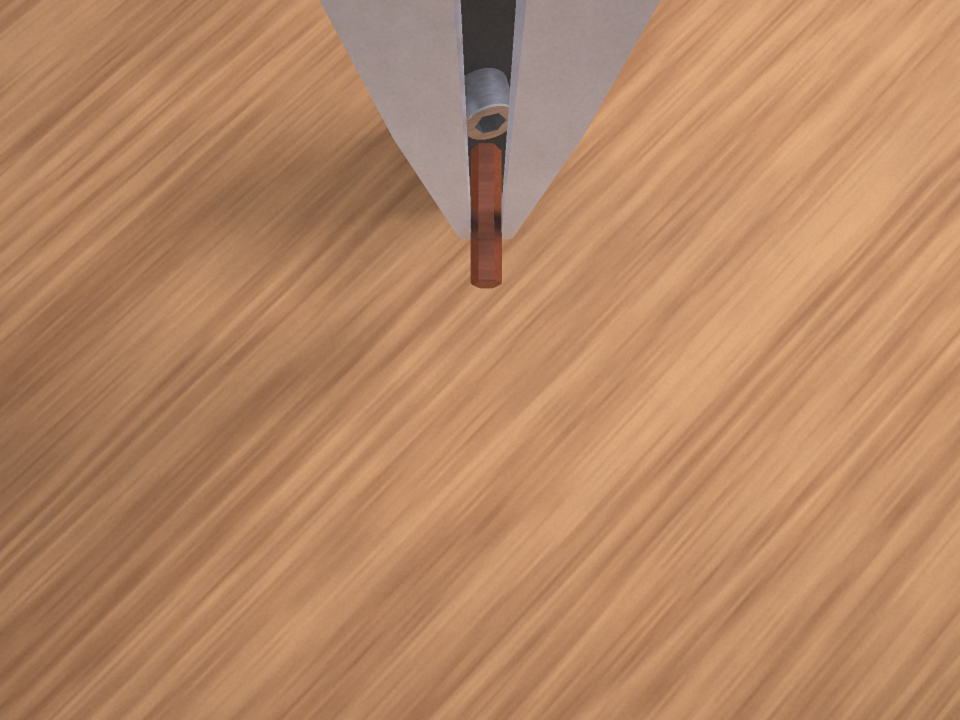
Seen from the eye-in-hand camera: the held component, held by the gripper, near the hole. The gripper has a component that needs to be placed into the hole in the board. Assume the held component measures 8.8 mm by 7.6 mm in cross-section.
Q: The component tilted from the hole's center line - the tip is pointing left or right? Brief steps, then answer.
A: Tip at (486, 149)
30 mm back along its center line: (486, 249)
If it were straight, that would be at (513, 245)
The difference has a component of 26.7 px left
At about 3.59 px/mm, that's 26.7 / 3.59 = 7.4 mm
Its back end leans asin(7.4 / 30) = 14° that way, so its tip points right
So: right
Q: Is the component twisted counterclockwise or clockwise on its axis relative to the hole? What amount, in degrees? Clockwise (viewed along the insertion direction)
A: 0°
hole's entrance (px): (490, 123)
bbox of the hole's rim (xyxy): [475, 113, 505, 133]
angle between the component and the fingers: 90°
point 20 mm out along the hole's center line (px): (508, 186)
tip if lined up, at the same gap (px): (496, 143)
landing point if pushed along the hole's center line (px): (480, 129)
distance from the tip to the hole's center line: 3.3 mm
